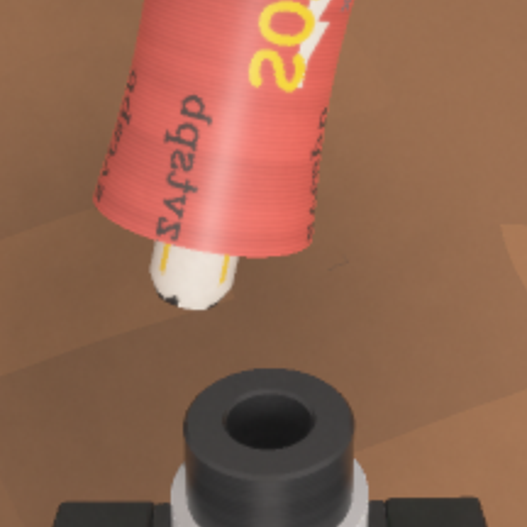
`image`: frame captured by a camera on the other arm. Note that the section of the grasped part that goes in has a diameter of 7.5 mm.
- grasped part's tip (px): (187,297)
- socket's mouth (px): (269,418)
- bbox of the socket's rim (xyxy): [226, 391, 311, 446]
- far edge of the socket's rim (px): (267,391)
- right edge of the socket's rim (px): (311,416)
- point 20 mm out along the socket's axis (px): (267,237)
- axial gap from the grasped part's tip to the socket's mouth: 15.7 mm
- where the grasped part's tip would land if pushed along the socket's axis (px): (192,438)
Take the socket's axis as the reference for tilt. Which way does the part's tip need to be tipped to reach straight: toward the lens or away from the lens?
Away from the lens, by 12°.
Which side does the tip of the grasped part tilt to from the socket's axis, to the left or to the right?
left
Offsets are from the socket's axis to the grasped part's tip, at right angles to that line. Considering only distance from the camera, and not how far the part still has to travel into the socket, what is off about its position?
It is too close to the camera
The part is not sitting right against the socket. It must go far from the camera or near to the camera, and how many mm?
Far from the camera, by 2.5 mm.
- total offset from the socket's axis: 7.7 mm
